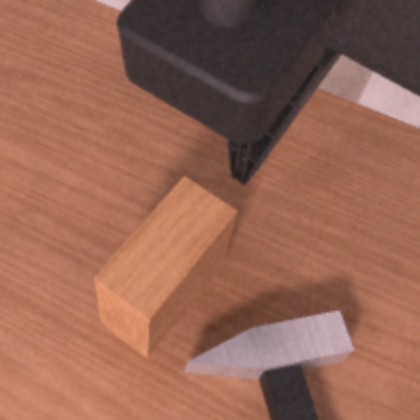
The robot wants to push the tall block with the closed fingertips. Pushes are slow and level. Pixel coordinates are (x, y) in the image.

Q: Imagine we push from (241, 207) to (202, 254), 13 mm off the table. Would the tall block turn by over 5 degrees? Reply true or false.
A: false
